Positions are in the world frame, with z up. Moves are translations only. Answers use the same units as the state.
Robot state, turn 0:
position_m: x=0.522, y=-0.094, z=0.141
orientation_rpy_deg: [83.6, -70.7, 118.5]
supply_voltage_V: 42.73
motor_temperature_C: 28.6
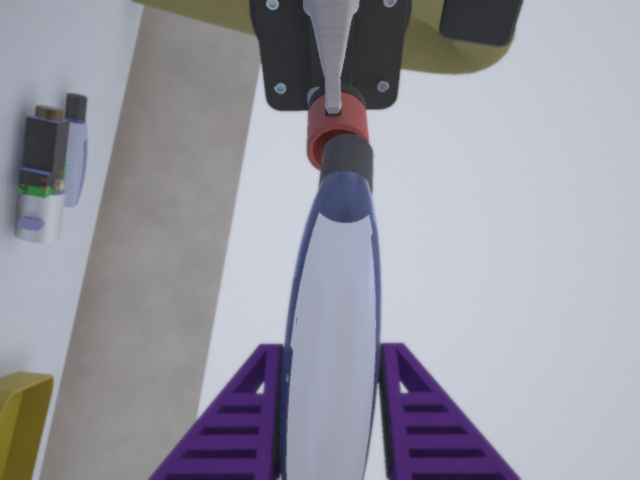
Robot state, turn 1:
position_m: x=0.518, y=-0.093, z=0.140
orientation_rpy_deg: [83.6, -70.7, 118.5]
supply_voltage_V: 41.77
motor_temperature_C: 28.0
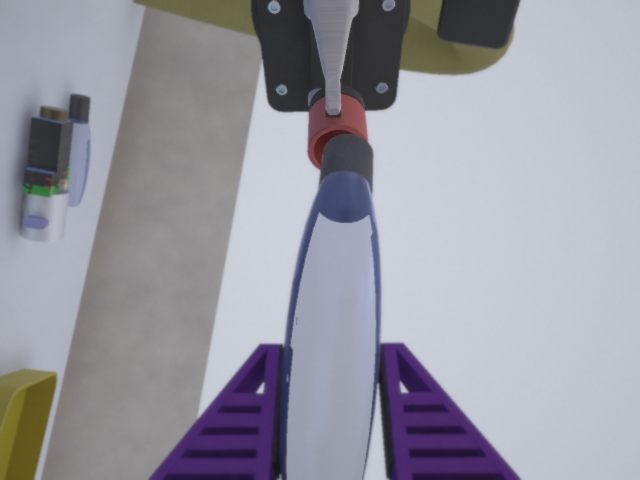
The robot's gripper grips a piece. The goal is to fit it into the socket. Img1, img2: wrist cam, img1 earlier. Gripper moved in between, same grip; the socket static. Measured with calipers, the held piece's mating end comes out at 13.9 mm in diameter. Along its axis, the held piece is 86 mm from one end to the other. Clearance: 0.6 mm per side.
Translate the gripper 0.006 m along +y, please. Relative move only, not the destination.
x=0.000, y=0.006, z=0.000
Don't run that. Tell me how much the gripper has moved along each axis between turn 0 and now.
x=-0.004, y=0.001, z=-0.001
